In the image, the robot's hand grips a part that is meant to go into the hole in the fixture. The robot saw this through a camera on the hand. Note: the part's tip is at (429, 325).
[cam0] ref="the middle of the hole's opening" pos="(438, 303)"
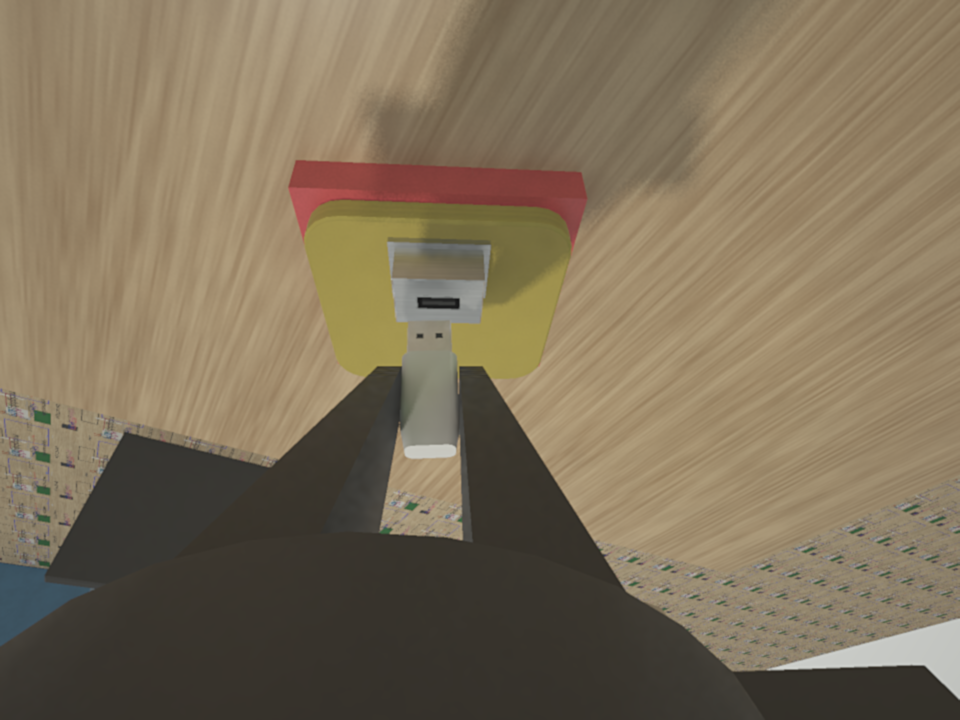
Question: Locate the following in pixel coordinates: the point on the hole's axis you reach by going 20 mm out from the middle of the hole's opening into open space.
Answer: (437, 358)
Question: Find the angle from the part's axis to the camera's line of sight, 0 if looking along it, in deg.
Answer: 50.0°
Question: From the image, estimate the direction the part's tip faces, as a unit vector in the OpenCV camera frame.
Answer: [-0.06, -0.81, 0.58]
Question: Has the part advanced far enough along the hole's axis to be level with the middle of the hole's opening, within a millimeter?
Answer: no
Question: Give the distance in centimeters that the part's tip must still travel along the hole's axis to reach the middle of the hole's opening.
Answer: 0.84 cm
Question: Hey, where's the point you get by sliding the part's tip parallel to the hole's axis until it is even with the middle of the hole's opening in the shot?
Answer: (430, 303)
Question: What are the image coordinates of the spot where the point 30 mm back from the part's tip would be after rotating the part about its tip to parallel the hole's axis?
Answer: (426, 418)
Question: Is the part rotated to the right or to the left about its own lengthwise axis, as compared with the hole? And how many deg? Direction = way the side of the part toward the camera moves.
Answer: left, 1.1°
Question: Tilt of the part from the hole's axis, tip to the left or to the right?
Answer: left
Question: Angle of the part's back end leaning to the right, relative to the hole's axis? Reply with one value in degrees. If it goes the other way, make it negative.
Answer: 1.8
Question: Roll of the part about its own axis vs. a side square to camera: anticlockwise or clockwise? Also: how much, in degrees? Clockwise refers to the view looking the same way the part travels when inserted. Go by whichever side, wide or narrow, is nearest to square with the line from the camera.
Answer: anticlockwise, 1.7°
